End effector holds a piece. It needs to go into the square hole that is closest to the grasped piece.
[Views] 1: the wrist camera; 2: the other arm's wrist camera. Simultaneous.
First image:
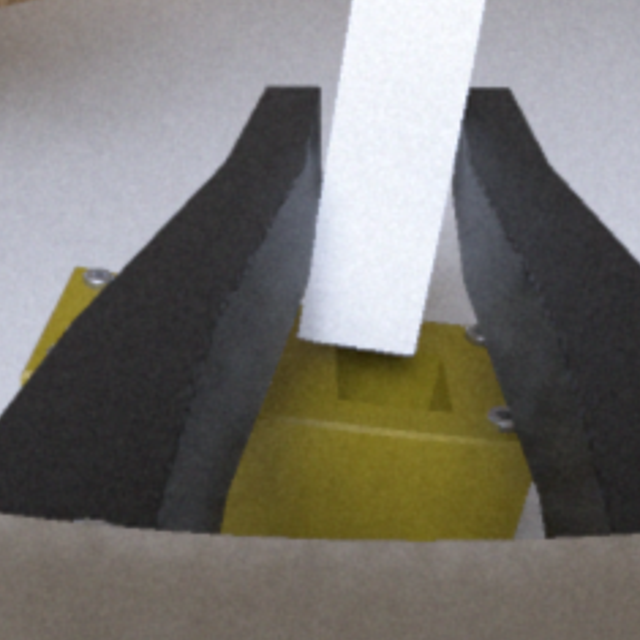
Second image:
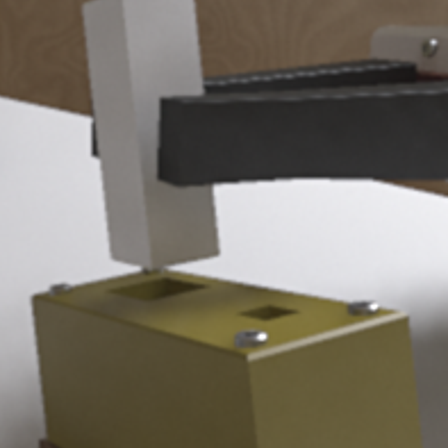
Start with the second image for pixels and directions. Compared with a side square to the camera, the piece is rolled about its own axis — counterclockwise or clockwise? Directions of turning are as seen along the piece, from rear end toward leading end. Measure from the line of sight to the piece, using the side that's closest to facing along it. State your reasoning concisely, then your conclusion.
Across its leading end, its midline runs from (132, 265) to (195, 252)
Square to the camera, that would run from (127, 261) to (202, 255)
So it's rolled about 32° counterclockwise
Answer: Counterclockwise
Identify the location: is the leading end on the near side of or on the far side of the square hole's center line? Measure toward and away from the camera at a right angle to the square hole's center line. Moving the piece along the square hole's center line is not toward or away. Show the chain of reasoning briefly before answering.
The second image: leading end at (164, 258), square hole at (156, 288)
The first image: leading end at (356, 322), square hole at (392, 376)
Let g be the gap along the axis, d the offset away from the second image's camera, and s the offset to the right in the second image
s ≈ 2.5 mm
In the second image it looks 6.4 mm out along the axis: 0.98 g + 0.21 d = 6.4
In the first image it looks -7.4 mm across the axis (right is positive): 0.91 d - 0.42 s = -7.4
Solving: g = 8.0 mm, d = -7.0 mm
Answer: Near side
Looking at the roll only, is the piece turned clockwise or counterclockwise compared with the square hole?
Clockwise
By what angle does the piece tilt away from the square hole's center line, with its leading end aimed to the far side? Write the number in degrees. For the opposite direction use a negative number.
1
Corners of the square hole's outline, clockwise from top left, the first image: (336, 341), (441, 354), (453, 413), (337, 399)
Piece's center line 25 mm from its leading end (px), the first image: (383, 178)
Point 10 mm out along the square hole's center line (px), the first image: (404, 323)
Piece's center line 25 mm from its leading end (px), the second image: (152, 148)
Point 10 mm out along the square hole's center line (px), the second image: (151, 246)
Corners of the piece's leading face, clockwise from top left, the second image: (113, 260), (174, 248), (217, 256), (152, 270)
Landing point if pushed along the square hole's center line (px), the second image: (168, 294)
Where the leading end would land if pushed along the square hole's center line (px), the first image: (348, 364)
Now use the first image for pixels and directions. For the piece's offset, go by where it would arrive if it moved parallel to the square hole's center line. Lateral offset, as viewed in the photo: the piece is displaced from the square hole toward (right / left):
Left
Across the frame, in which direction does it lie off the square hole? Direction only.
left
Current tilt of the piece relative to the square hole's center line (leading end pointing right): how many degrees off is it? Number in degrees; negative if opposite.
1
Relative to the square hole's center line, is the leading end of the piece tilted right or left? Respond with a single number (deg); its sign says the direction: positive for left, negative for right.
-1
